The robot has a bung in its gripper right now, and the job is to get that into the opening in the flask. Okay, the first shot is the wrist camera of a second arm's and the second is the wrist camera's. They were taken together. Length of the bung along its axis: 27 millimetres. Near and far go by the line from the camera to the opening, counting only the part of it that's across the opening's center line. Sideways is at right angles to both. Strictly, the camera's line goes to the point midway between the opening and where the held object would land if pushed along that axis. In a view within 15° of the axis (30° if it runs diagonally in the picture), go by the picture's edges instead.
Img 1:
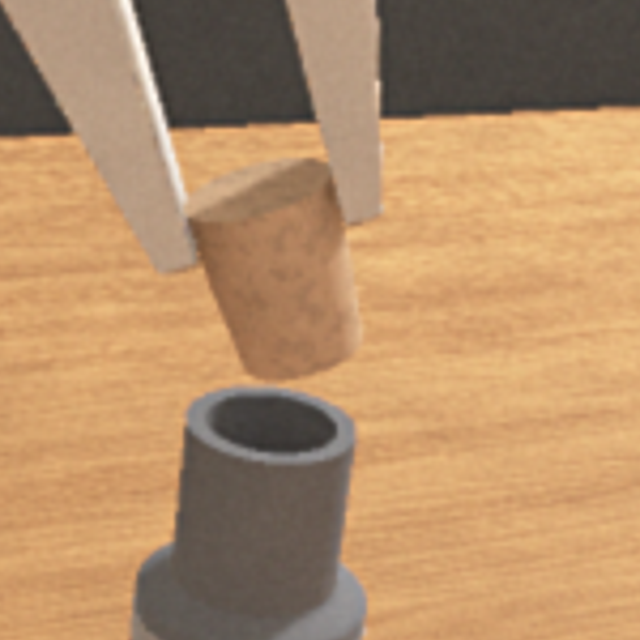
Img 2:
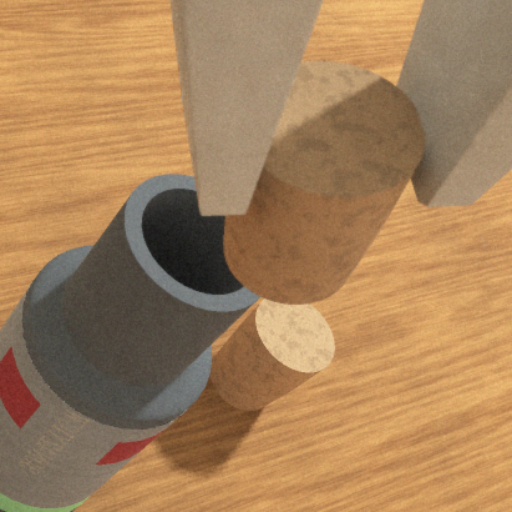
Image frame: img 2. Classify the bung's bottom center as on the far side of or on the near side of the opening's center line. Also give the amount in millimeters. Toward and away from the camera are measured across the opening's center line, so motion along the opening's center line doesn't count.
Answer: 9.8 mm to the near side
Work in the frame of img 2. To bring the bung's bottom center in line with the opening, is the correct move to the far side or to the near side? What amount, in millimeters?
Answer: 9.8 mm to the far side
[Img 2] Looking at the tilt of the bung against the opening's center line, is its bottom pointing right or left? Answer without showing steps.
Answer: right
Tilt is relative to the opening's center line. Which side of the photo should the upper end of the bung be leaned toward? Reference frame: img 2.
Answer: The right.
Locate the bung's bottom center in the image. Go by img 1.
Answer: [303, 351]
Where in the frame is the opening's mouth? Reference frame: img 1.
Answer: [271, 423]
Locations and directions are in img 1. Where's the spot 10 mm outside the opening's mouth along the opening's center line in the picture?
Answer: [278, 366]
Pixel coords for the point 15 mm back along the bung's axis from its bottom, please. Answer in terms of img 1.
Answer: [277, 260]
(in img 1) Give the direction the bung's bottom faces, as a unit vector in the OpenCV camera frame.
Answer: [0.26, 0.88, 0.40]
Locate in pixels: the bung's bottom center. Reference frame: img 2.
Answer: [287, 250]
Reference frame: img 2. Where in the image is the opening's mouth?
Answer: [199, 240]
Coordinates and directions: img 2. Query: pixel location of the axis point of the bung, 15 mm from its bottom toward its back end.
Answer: [310, 185]
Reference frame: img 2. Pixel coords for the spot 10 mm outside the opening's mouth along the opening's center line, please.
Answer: [229, 205]
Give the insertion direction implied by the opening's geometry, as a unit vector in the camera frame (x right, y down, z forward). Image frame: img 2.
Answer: [-0.32, 0.52, 0.79]
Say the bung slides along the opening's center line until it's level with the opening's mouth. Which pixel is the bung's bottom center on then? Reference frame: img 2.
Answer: [221, 316]
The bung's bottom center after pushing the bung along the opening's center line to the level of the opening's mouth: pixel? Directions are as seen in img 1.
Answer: [288, 466]
